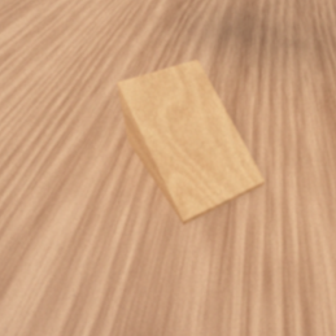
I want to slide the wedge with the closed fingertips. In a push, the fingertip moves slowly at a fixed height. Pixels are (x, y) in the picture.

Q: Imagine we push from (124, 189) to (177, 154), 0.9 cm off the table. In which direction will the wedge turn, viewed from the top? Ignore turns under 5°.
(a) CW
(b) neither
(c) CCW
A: c
